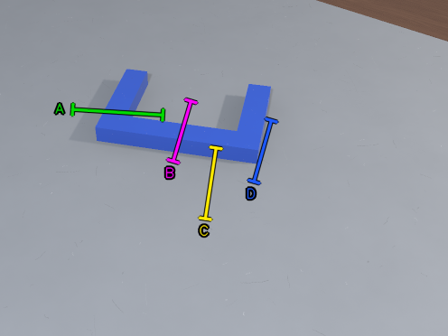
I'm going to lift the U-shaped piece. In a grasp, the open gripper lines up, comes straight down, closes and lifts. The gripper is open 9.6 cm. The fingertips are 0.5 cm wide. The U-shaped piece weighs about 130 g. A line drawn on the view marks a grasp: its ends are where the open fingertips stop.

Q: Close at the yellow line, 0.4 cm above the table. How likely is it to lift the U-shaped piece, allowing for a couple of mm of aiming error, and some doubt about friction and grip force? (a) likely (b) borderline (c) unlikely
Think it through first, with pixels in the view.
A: Open fingertips: (205, 218) and (216, 147)
Way in: a finger hits the U-shaped piece at (214, 136).
Answer: c
